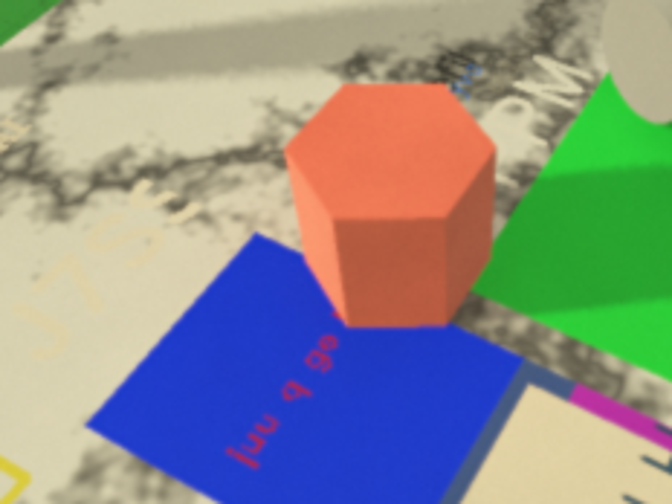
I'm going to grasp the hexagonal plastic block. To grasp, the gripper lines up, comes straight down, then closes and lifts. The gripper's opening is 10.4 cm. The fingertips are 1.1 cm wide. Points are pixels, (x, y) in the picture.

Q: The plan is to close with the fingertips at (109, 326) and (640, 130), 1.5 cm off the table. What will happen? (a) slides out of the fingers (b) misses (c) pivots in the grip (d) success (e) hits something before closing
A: d
